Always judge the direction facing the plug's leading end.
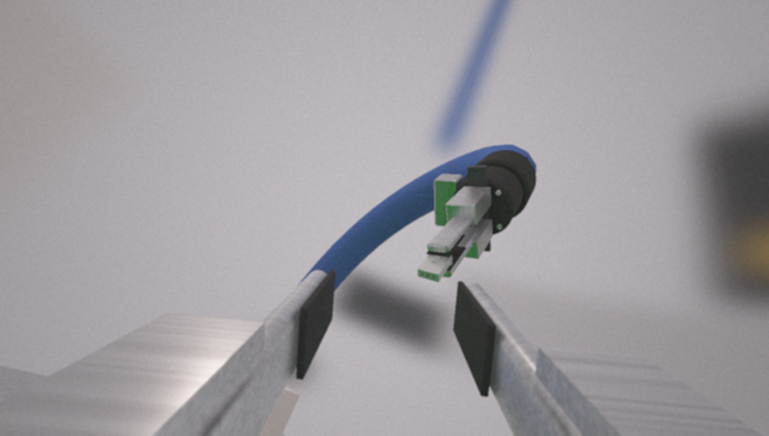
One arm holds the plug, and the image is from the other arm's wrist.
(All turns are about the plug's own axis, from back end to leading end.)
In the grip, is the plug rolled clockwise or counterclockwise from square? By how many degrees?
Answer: 7° clockwise
